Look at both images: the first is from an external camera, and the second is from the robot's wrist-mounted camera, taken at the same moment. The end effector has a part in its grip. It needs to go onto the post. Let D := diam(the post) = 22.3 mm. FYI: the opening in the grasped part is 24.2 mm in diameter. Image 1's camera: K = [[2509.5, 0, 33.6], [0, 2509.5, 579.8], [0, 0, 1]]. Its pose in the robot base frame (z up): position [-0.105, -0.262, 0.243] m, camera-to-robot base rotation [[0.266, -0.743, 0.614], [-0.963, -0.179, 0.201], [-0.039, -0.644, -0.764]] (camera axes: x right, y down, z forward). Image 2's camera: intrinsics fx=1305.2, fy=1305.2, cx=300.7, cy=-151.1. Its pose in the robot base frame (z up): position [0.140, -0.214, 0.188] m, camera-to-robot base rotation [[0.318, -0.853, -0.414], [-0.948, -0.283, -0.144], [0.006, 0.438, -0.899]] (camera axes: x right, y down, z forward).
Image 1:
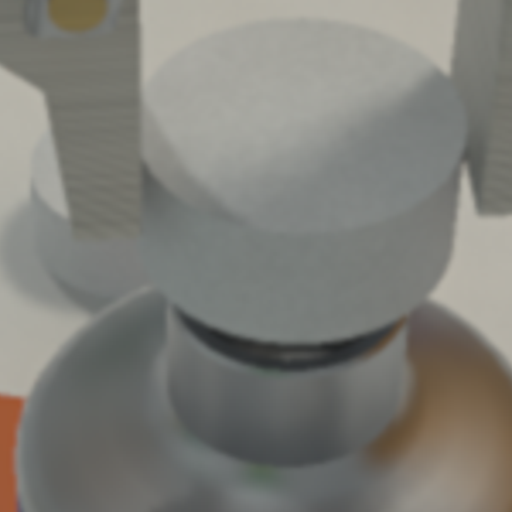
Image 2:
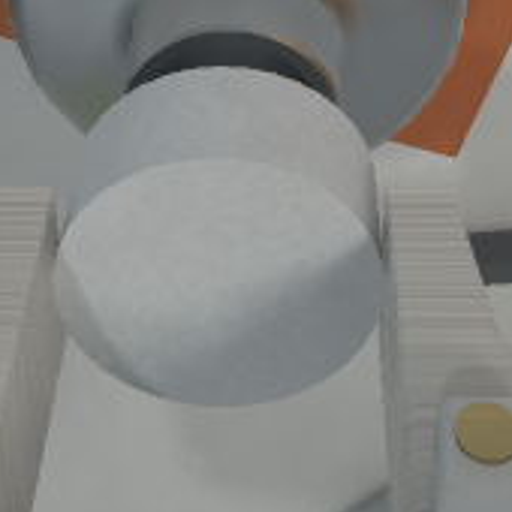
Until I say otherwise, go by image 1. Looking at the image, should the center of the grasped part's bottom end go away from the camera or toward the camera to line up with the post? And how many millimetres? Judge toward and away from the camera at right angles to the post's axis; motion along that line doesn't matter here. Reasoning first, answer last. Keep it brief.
Image 1: leading end at (294, 233), post at (288, 288)
Image 2: leading end at (226, 188), post at (229, 121)
Let g be the gap along the axis, d the offset away from image 1's camera, and s the offset to the right in image 1
s ≈ 0.2 mm
In image 1 it looks 4.9 mm out along the axis: 0.73 g + 0.68 d = 4.9
In image 2 it looks 6.1 mm out along the axis: 0.61 g - 0.79 d + 0.06 s = 6.1
Solving: g = 8.1 mm, d = -1.5 mm
=> 1.5 mm away
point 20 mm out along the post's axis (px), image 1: (297, 117)
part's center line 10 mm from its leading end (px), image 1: (298, 146)
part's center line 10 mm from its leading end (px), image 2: (220, 266)
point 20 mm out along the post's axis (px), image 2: (219, 268)
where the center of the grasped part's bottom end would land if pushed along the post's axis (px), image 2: (229, 133)
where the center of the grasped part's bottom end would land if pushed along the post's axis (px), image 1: (290, 300)

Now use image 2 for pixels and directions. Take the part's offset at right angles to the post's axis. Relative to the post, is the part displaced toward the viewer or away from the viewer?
Away from the viewer

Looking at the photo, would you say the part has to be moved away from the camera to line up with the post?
No
